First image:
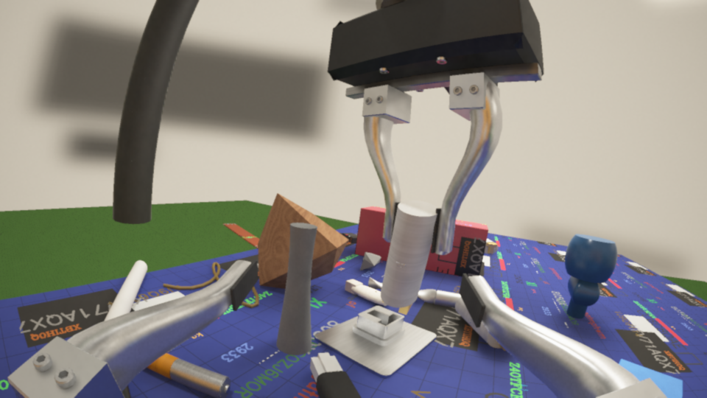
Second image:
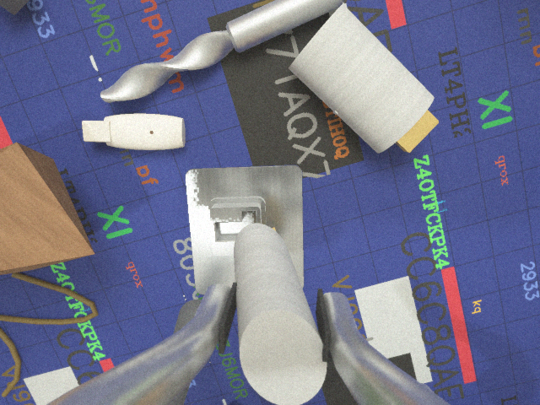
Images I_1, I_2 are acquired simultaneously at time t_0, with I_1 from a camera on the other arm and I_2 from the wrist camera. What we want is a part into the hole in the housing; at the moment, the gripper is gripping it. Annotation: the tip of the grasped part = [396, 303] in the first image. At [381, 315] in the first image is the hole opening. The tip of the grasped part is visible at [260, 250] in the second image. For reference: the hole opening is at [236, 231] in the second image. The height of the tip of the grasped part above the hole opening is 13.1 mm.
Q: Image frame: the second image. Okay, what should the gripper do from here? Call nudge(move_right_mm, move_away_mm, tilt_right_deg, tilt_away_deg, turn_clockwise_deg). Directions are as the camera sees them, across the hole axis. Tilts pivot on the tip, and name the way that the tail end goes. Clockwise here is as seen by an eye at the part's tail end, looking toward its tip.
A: nudge(-11.3, -1.3, -9, -5, 16)
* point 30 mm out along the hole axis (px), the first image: [389, 269]
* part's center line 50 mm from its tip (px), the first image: [416, 220]
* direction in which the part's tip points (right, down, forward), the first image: [-0.14, 0.96, 0.26]
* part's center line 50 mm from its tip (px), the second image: [280, 341]
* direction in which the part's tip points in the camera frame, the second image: [-0.12, -0.34, 0.93]
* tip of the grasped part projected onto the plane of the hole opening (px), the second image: [261, 239]
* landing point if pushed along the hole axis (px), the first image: [393, 323]
